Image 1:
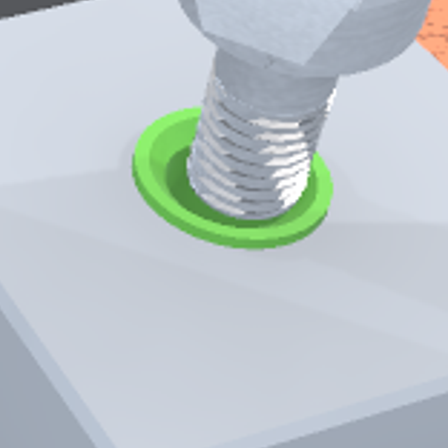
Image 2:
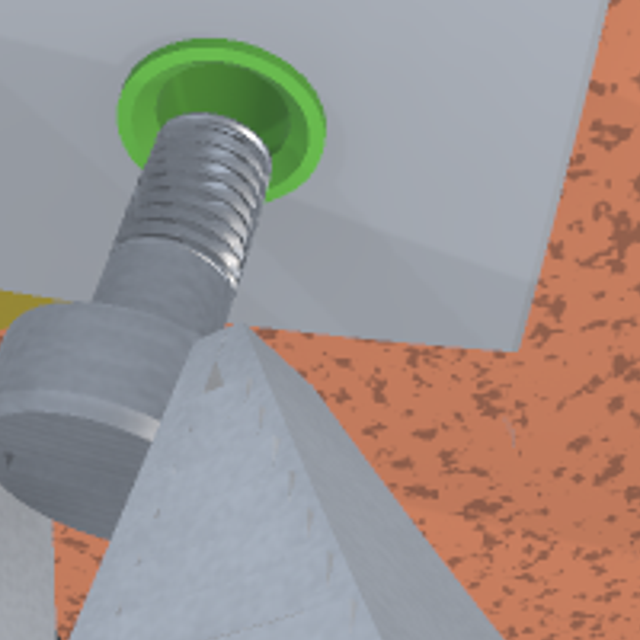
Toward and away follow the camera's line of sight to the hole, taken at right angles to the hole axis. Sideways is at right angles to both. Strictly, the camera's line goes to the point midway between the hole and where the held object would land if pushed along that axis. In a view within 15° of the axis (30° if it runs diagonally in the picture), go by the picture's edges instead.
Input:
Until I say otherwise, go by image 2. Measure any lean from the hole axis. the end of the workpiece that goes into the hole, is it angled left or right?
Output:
right
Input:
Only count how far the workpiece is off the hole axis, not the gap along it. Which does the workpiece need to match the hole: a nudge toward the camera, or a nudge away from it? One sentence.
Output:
It needs a nudge toward the camera.
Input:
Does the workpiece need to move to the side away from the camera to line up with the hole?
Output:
No
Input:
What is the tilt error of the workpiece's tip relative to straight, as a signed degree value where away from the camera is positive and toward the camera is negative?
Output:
-5°
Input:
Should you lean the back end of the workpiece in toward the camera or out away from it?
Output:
toward
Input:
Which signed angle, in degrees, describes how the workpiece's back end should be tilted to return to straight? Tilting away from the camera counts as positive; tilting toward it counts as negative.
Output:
-5°
